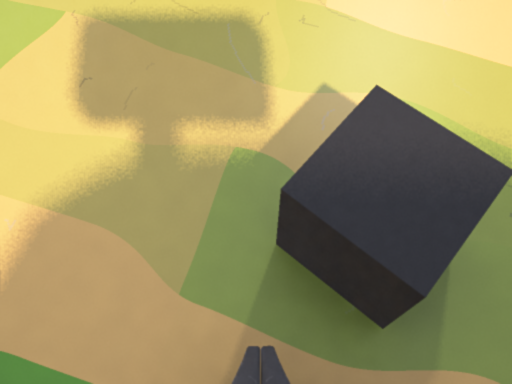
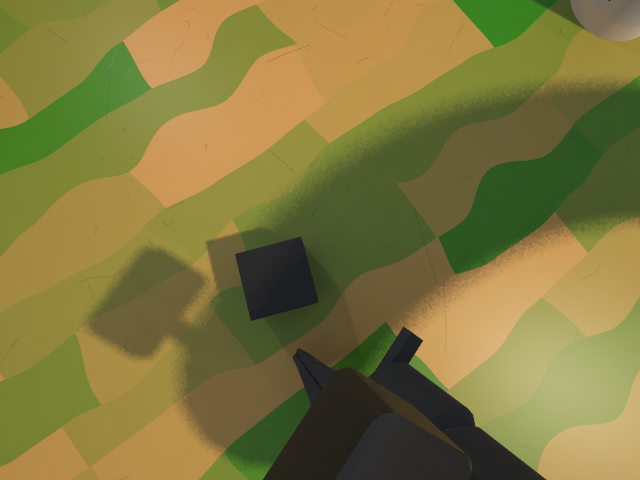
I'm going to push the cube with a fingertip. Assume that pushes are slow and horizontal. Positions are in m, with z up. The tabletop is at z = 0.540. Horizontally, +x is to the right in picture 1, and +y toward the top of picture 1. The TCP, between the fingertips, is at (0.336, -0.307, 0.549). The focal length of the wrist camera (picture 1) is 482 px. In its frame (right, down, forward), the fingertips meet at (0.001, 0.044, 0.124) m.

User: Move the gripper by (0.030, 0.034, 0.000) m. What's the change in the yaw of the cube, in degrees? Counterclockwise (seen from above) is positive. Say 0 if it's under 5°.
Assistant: 0

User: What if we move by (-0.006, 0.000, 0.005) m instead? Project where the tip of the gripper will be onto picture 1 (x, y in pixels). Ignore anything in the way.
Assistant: (238, 363)
